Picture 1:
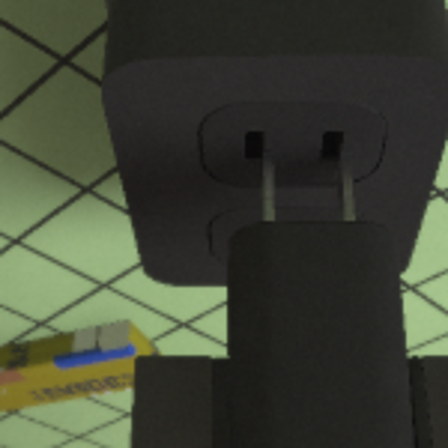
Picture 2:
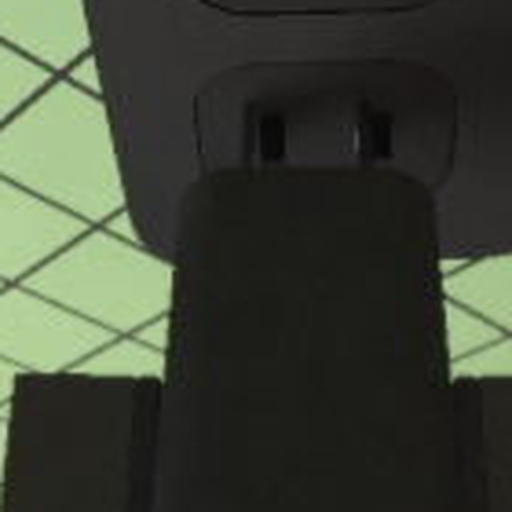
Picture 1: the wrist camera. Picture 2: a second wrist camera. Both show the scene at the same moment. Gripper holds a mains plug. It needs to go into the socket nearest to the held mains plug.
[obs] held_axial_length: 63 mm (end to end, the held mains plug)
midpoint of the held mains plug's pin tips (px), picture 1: [304, 159]
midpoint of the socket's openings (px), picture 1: [292, 146]
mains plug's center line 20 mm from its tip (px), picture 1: [310, 265]
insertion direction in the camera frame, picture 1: [0.00, -0.92, 0.40]
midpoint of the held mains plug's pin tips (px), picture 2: [307, 118]
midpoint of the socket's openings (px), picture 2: [326, 139]
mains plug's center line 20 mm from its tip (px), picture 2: [307, 254]
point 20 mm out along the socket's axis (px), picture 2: [328, 274]
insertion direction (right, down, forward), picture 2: [0.00, -0.73, 0.68]
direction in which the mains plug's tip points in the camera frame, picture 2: [0.00, -0.73, 0.68]
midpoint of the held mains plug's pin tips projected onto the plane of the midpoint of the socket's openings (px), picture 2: [307, 118]
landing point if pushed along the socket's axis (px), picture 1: [304, 158]

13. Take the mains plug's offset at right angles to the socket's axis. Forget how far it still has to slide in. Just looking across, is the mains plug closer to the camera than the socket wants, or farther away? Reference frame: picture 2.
closer

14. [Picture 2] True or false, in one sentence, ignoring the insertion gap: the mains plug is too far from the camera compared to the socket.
False, it is not too far from the camera.

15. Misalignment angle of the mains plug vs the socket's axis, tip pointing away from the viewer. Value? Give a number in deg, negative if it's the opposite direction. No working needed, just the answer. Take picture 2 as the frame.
0

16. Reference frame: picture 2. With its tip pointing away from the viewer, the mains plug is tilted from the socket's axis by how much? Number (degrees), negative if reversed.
0
